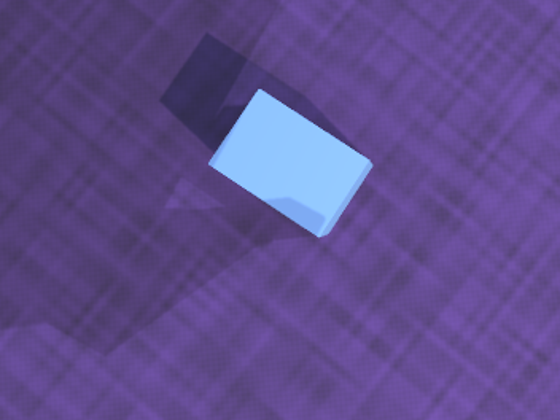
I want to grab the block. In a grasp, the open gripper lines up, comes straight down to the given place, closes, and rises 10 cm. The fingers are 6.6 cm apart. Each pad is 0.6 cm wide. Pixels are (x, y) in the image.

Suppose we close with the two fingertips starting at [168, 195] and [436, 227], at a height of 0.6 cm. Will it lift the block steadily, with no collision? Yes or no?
No
